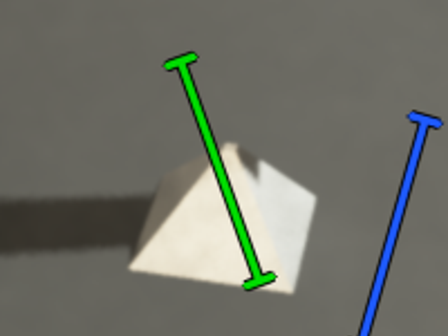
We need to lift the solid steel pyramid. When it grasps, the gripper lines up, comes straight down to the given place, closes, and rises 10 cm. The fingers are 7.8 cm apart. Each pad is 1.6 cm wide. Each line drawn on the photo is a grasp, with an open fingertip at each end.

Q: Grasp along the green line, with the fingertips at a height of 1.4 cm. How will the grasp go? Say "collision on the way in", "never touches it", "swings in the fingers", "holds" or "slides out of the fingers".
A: slides out of the fingers
